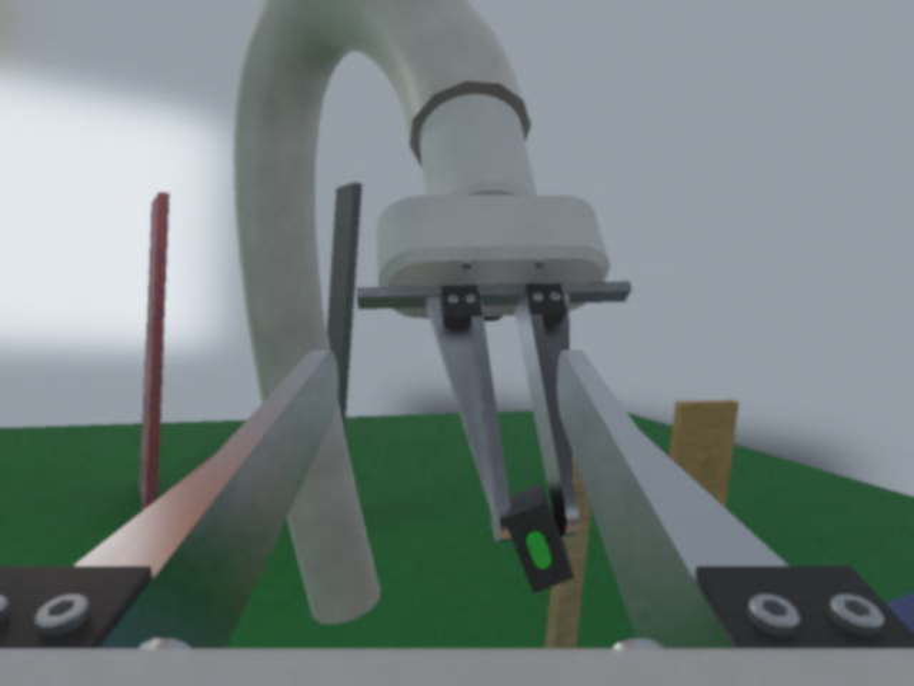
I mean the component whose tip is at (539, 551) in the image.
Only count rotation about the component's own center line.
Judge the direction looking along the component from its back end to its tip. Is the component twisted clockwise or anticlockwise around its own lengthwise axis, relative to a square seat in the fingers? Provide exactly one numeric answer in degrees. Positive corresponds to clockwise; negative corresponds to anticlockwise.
19

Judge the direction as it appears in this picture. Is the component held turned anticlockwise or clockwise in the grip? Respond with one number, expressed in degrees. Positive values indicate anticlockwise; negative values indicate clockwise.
19
